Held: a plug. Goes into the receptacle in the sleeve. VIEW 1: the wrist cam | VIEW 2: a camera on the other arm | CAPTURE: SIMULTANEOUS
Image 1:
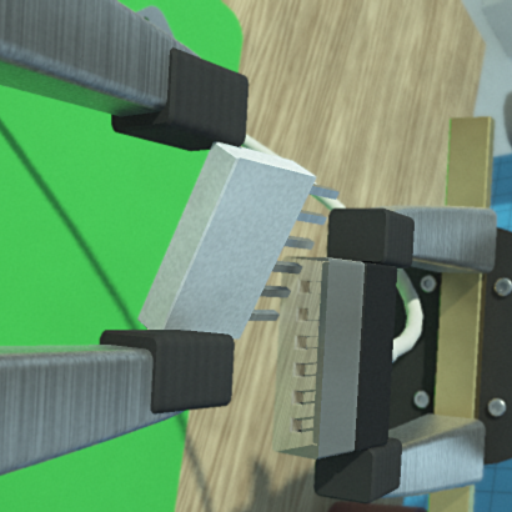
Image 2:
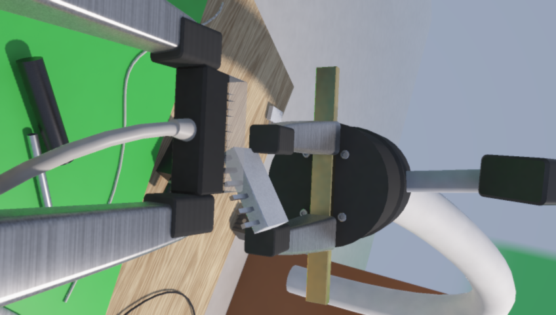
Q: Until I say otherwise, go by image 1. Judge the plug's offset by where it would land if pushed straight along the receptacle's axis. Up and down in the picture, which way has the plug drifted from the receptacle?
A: Up
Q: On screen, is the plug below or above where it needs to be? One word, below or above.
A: above
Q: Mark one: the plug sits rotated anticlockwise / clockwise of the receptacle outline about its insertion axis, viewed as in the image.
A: clockwise
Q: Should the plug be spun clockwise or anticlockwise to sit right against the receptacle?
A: anticlockwise
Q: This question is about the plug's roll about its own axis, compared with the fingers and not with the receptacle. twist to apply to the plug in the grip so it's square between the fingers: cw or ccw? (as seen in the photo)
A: ccw
